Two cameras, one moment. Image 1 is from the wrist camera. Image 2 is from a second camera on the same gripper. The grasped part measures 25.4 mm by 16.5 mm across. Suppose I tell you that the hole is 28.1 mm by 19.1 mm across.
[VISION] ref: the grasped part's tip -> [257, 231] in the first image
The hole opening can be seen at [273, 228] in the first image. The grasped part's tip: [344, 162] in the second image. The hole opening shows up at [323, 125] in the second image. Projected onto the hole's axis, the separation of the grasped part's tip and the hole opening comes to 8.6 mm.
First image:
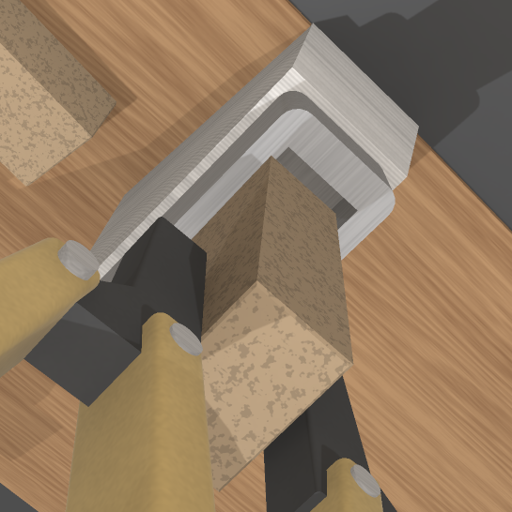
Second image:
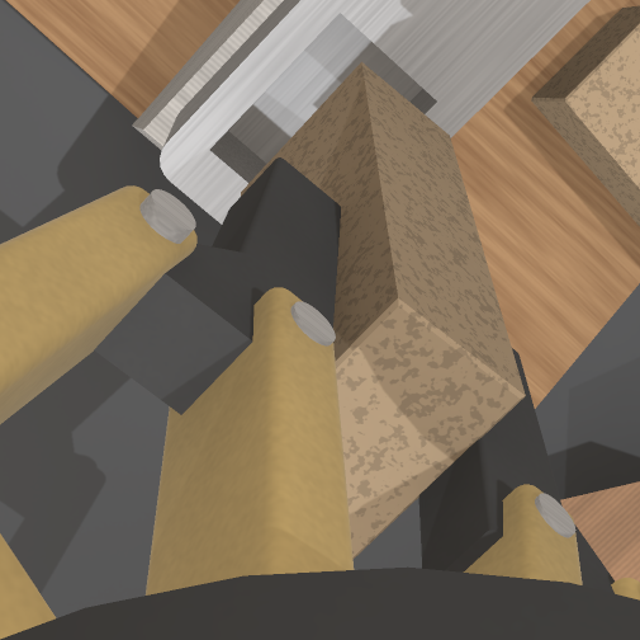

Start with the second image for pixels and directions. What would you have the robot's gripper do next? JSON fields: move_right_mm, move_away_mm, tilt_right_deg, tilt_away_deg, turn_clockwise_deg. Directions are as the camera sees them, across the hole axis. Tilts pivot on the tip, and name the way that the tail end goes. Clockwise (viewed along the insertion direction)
{"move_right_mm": -3.6, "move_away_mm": -2.2, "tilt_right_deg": -4, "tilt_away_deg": -3, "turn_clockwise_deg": 1}

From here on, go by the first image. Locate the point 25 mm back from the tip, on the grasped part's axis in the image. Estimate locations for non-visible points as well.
[251, 276]

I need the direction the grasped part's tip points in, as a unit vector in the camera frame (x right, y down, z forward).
[0.04, -0.31, 0.95]

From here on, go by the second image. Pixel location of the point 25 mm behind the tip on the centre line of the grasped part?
[352, 242]

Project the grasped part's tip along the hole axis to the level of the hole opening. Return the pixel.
[346, 142]

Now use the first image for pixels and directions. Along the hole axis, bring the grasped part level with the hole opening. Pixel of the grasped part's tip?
[256, 216]

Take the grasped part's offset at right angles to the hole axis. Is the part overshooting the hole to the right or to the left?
left

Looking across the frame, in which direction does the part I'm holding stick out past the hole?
To the left.

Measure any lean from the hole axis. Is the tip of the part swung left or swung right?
It's swung right.

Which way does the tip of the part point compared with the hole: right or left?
Right
